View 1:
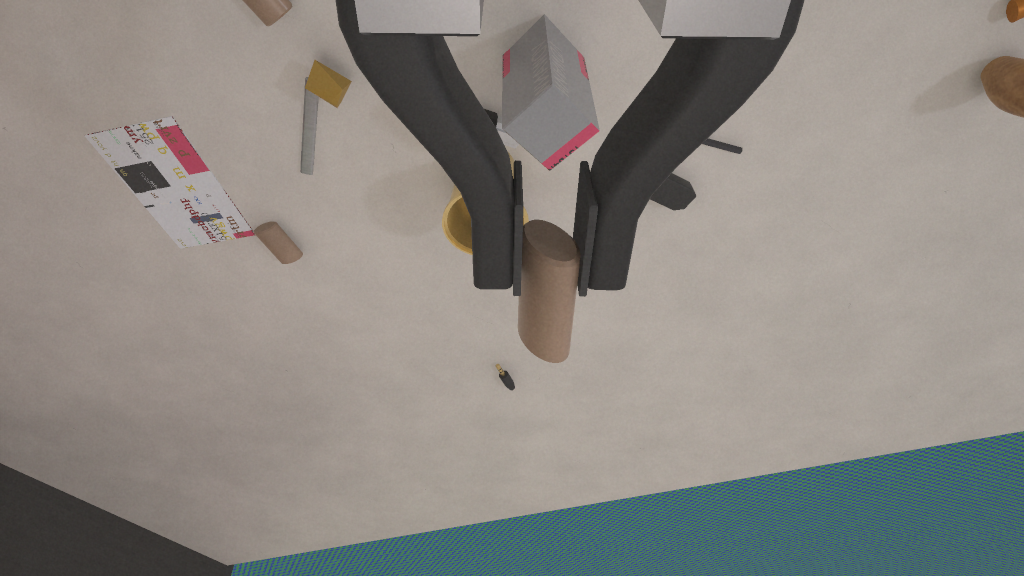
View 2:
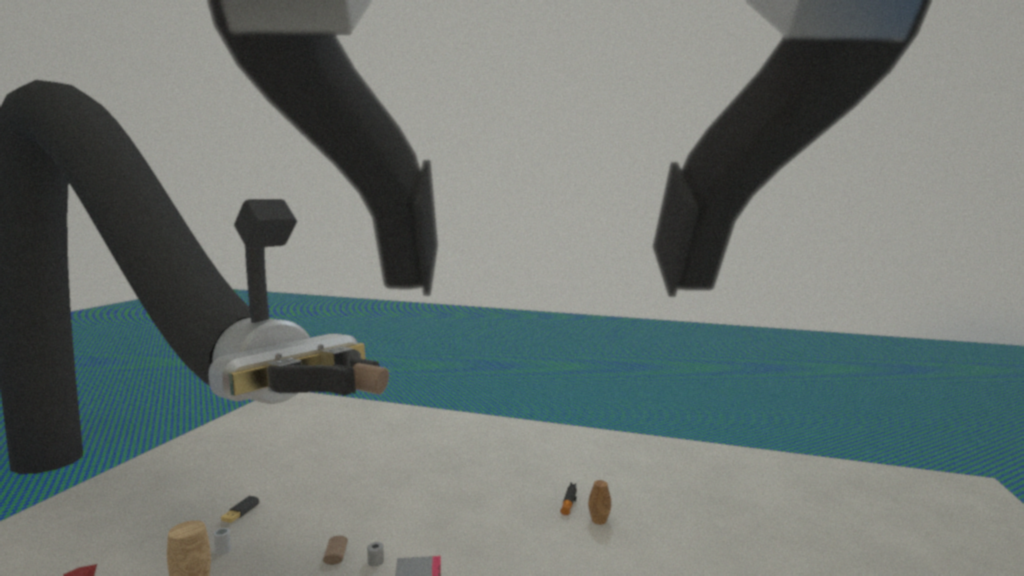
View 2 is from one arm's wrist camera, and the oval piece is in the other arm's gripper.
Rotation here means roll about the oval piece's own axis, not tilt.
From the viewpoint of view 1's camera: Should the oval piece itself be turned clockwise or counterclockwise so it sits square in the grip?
Clockwise

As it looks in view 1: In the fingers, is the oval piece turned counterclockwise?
Yes
